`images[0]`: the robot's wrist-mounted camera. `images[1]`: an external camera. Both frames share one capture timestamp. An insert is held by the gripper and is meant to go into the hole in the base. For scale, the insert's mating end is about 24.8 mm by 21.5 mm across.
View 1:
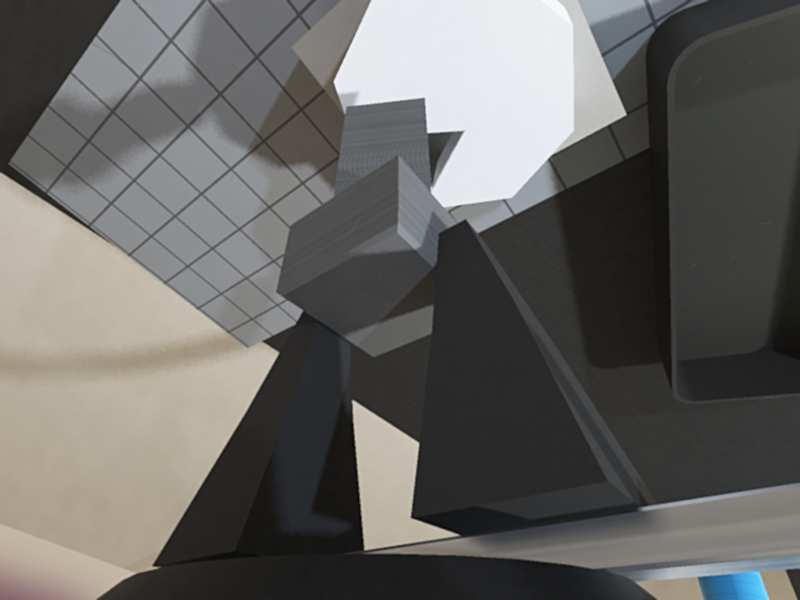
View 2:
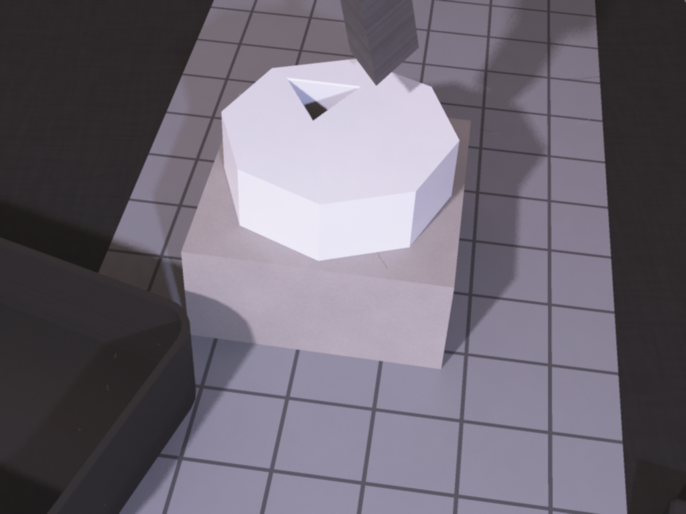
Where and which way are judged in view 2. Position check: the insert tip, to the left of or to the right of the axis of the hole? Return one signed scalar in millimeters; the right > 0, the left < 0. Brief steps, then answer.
Tip at (382, 63), hole at (320, 94)
Gap along the axis ≈ 17.3 mm
Pushed straight in, it lands at (379, 104)
Its miss has a component of 59.4 px to the right
Scale that way ≈ 2.75 px/mm
Offset = 59.4 / 2.75 = 21.6 mm
Answer: 21.6

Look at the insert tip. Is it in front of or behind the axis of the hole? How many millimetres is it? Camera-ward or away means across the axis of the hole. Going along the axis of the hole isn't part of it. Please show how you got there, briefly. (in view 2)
View 2: tip at (382, 63), hole at (320, 94)
View 1: tip at (388, 121), hole at (428, 153)
Let g be the gap along the axis, d the offset away from view 2's camera, and s the offset to the right in view 2
s ≈ 21.6 mm
In view 2 it looks 11.4 mm out along the axis: 0.81 g + 0.59 d - 0.02 s = 11.4
In view 1 it looks -15.1 mm across the axis (right is positive): -0.59 d - 0.8 s = -15.1
Solving: g = 17.3 mm, d = -3.7 mm
Answer: 3.7 mm in front

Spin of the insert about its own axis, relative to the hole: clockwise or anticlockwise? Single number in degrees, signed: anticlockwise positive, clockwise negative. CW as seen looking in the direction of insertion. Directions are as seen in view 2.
-1

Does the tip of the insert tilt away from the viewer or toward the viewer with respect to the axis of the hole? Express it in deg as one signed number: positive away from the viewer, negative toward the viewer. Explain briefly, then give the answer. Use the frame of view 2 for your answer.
Tip at (382, 63)
20 mm back along its center line: (373, 15)
If it were straight, that would be at (385, 14)
The difference has a component of 0.4 px toward the viewer
At about 1.59 px/mm, that's 0.4 / 1.59 = 0.3 mm
Its back end leans asin(0.3 / 20) = 1° that way, so its tip points away from the viewer
Answer: 1

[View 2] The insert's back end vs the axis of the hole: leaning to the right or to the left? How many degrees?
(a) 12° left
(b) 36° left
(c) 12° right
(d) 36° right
a

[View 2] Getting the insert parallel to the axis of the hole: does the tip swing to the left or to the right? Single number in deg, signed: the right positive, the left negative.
-12
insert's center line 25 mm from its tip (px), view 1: (387, 167)
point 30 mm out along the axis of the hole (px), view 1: (419, 194)
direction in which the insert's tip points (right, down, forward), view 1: [0.00, -0.78, 0.62]
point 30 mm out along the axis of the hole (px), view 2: (322, 23)
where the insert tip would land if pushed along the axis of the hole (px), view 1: (397, 101)
